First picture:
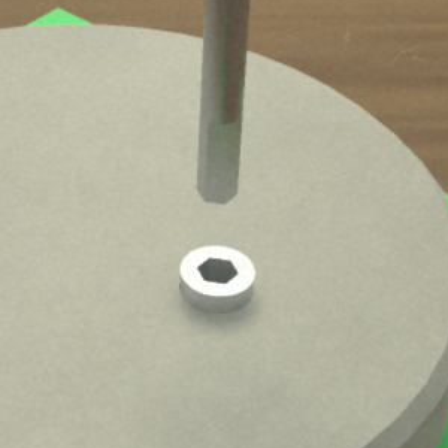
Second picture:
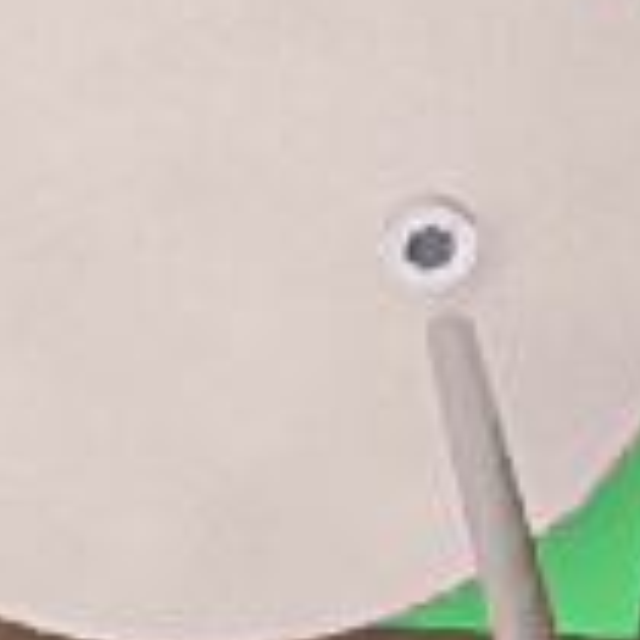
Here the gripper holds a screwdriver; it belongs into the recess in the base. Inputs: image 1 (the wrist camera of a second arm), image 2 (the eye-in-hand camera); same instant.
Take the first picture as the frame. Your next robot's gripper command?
Shift the screwdriver 1 mm right and 1 mm farther from the camera. Then slide it straight in.
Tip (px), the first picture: [216, 193]
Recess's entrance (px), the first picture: [217, 270]
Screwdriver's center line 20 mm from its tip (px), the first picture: [226, 22]
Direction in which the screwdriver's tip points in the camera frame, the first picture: [0.03, 0.81, 0.59]
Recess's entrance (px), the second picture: [430, 248]
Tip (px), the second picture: [448, 331]
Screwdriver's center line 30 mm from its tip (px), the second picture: [508, 568]
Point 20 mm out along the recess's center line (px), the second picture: [463, 375]
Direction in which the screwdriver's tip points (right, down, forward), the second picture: [0.05, -0.52, 0.85]
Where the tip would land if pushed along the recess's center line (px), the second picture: [431, 263]
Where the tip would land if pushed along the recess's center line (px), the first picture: [211, 278]
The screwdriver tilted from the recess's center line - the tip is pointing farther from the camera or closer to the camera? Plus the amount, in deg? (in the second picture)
Closer, 1°
